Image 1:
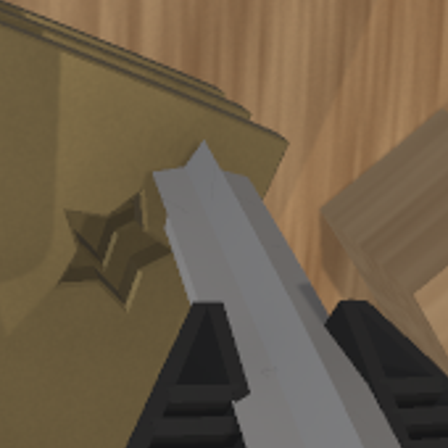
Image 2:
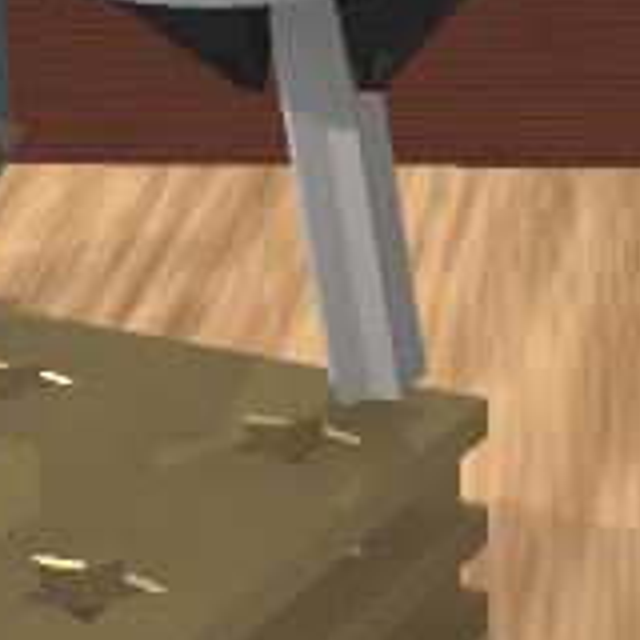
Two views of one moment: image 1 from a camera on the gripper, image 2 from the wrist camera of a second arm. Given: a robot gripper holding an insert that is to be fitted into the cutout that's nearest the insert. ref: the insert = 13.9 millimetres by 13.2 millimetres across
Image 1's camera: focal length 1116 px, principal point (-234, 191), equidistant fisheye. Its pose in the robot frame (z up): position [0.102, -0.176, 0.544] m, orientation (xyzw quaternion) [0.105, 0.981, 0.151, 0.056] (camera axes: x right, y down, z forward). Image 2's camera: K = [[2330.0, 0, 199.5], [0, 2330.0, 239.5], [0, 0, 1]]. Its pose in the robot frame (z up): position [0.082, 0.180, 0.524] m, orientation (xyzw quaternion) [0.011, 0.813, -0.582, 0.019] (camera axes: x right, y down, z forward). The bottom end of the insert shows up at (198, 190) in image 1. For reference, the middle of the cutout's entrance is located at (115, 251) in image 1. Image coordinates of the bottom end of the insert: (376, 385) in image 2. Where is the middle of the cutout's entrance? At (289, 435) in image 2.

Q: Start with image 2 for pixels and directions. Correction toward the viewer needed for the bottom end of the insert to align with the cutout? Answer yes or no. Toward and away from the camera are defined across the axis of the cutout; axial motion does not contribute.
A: yes
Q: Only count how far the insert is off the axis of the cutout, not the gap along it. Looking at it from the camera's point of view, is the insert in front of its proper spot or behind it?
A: behind
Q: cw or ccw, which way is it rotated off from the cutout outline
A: ccw
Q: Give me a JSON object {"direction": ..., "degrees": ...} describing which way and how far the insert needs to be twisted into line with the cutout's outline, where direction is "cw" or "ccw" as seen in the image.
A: {"direction": "cw", "degrees": 20}
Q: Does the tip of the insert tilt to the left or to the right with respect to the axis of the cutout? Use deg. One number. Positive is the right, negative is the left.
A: 8
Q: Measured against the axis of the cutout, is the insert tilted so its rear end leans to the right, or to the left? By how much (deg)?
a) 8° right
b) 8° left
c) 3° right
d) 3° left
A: b
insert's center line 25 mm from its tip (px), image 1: (230, 259)
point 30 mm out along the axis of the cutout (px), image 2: (282, 227)
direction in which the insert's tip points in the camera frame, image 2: [0.18, 0.93, 0.31]
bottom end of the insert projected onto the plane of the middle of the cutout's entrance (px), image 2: (377, 409)
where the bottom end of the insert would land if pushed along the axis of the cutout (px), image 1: (191, 182)
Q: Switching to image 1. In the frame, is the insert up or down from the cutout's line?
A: It's up from the line in the frame.
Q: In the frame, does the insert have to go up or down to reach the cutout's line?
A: It has to go down in the frame.
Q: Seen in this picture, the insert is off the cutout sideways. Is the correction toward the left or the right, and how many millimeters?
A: Toward the left, 10.4 mm
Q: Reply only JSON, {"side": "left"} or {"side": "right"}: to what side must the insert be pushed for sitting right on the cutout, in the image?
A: {"side": "left"}
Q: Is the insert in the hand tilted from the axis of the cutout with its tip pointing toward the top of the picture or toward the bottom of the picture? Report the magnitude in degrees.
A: up, 1°
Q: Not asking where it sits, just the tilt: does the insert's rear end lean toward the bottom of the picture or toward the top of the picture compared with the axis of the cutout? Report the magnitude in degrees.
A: down, 1°
